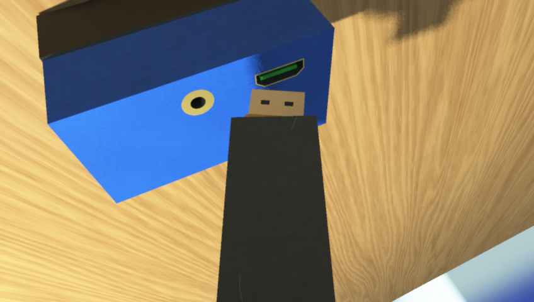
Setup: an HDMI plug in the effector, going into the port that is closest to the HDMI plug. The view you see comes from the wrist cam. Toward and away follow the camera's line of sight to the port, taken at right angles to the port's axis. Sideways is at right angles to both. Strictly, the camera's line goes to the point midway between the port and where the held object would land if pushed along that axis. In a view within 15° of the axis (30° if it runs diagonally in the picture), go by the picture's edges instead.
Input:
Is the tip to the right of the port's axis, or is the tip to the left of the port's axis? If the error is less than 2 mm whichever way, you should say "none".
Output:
Left
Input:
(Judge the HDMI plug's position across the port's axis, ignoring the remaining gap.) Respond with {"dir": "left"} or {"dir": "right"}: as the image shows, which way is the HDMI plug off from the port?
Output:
{"dir": "left"}
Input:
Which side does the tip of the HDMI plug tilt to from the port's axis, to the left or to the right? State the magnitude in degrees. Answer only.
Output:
30 degrees right
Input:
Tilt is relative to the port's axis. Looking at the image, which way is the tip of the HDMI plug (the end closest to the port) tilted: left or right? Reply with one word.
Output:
right
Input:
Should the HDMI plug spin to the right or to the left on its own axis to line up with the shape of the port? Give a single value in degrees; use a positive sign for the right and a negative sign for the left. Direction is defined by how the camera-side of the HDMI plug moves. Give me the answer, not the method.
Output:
-2
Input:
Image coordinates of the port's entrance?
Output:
(280, 74)
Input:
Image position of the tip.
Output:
(278, 95)
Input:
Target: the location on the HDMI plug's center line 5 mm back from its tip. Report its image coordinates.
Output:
(276, 110)
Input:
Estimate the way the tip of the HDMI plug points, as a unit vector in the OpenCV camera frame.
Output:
[0.10, -0.88, 0.47]
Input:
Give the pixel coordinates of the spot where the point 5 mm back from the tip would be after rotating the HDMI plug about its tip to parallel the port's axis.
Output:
(286, 107)
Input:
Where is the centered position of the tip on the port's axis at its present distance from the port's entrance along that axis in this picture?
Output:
(291, 91)
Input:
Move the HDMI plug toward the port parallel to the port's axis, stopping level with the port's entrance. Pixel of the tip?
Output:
(267, 77)
